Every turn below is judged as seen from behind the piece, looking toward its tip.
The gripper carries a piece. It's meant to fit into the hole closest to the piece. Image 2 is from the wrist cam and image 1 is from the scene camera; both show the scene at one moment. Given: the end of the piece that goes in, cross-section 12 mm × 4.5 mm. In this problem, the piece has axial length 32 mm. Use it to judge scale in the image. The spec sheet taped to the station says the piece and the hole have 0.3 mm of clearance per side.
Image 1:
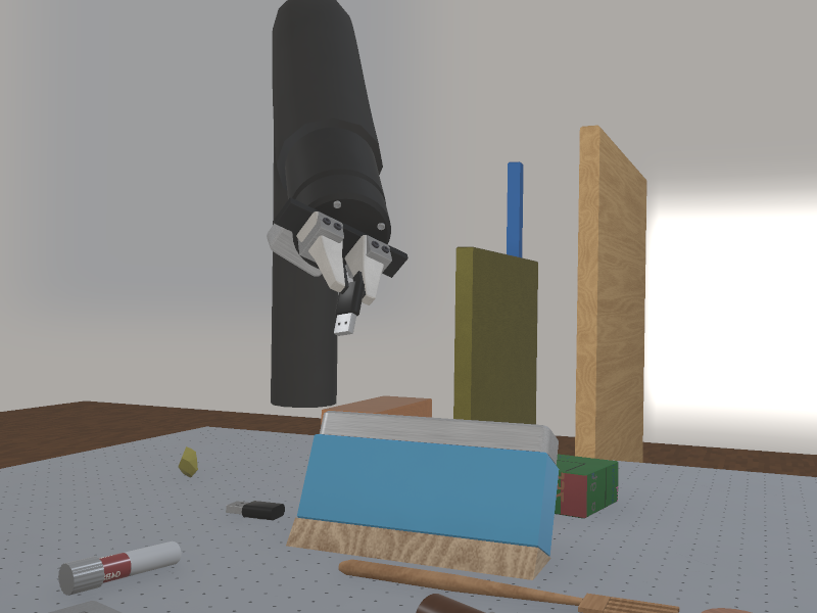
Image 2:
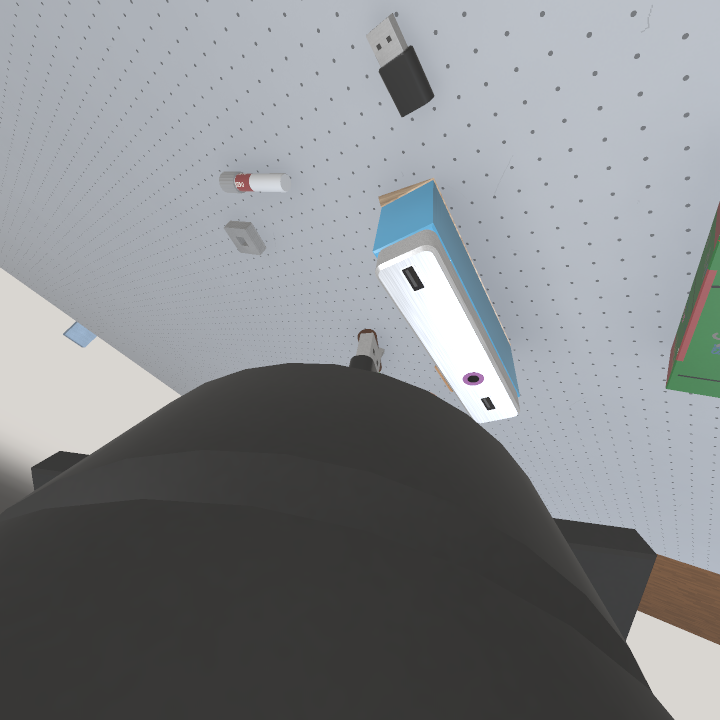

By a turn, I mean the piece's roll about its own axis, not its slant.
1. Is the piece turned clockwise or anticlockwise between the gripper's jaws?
anticlockwise
